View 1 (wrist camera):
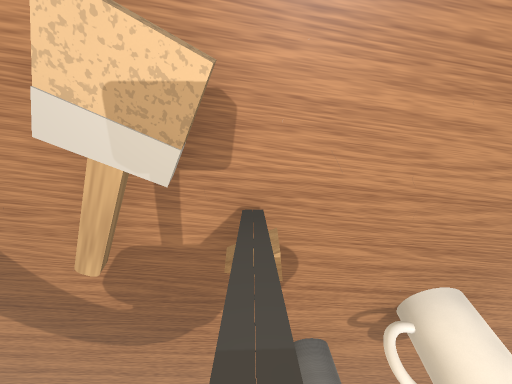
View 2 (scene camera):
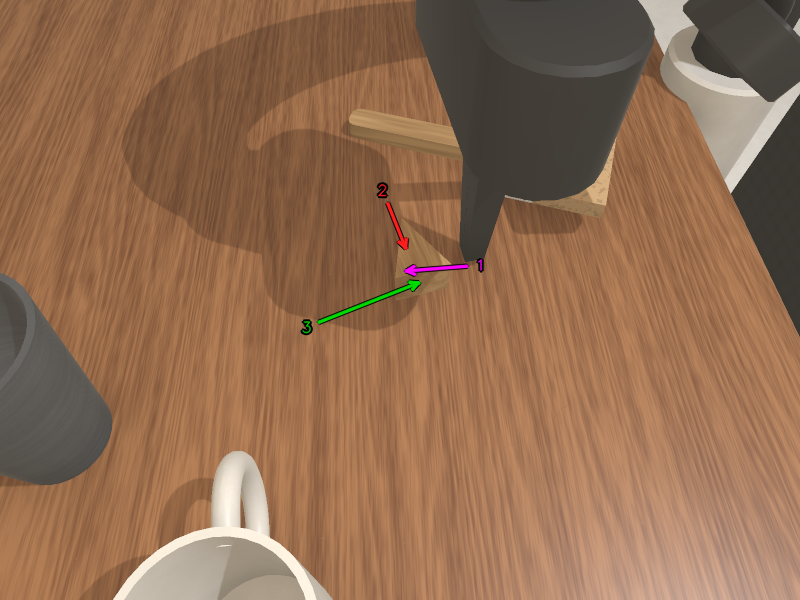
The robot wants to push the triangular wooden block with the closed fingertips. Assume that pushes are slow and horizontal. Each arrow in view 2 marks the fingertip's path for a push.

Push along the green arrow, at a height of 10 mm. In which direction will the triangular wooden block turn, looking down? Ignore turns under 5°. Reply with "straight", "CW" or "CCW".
CCW
